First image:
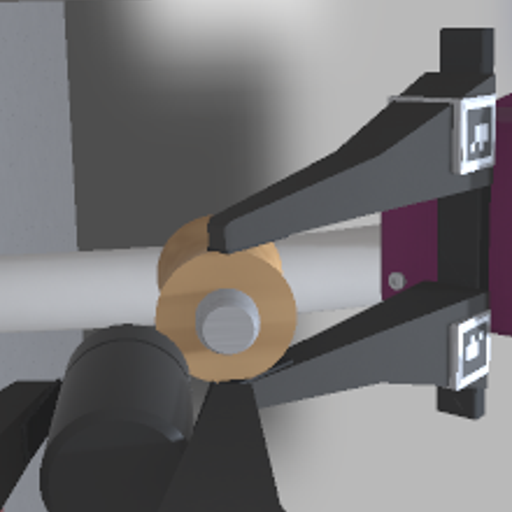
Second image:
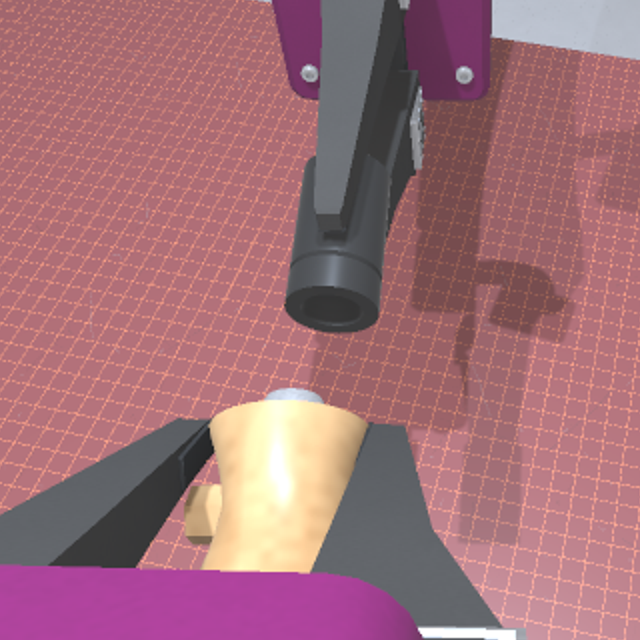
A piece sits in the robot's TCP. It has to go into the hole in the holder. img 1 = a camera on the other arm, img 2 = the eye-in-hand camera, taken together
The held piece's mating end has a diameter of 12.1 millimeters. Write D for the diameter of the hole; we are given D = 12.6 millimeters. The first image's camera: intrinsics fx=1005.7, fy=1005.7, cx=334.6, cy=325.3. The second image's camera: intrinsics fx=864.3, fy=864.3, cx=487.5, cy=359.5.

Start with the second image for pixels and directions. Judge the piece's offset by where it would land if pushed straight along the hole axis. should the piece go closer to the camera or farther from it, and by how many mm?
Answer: farther from the camera, 16.7 mm
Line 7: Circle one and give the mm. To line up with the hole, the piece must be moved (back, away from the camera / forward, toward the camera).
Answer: Back, away from the camera, 16.7 mm
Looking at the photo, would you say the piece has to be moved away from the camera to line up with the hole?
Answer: Yes
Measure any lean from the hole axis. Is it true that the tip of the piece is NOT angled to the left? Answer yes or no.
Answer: no
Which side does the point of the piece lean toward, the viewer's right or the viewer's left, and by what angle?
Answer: The viewer's left, 3°
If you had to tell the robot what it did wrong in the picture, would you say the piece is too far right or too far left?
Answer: I'd say it's too far left.
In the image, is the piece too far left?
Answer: Yes
